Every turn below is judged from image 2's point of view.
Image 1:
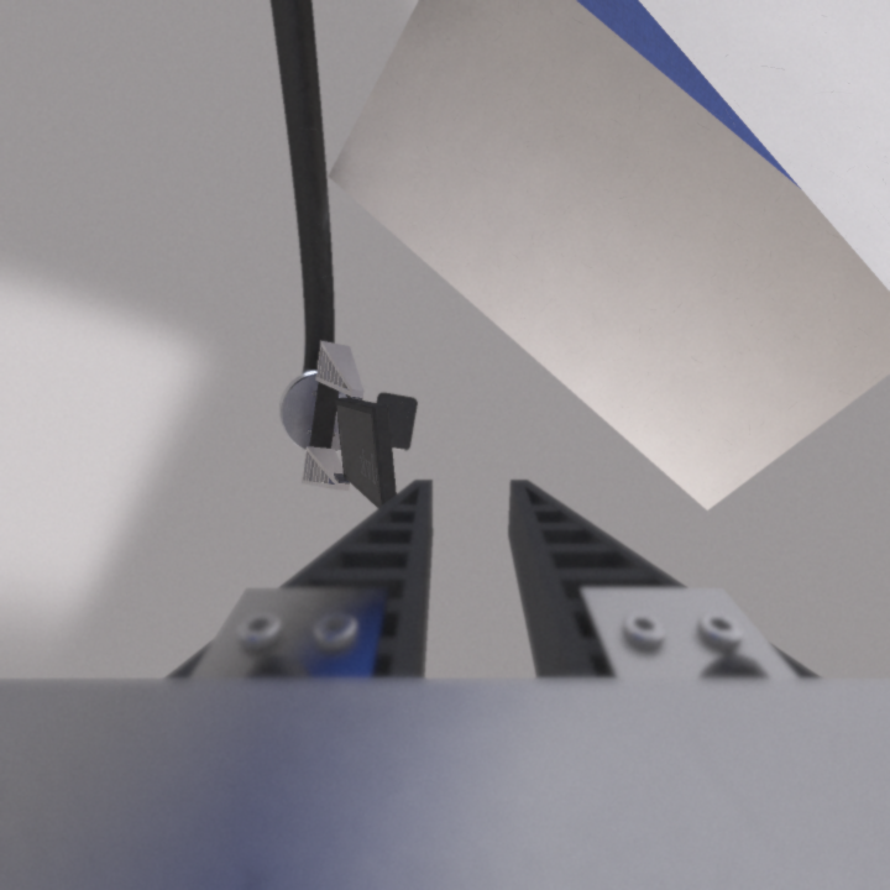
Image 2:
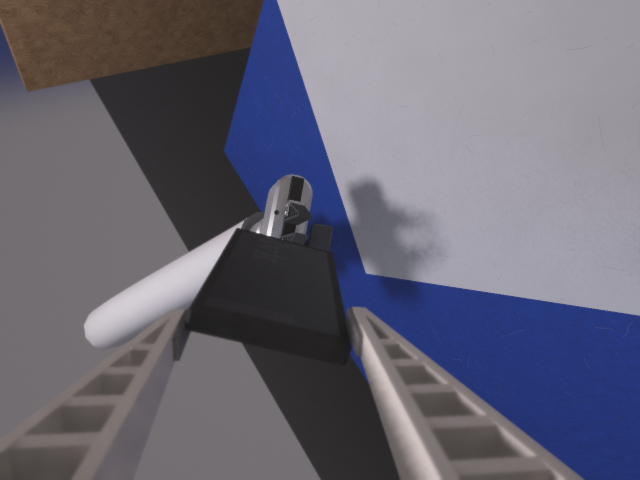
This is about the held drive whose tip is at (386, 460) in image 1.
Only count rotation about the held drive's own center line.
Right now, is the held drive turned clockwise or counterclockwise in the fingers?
clockwise

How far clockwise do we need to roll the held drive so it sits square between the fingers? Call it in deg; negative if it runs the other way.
-14
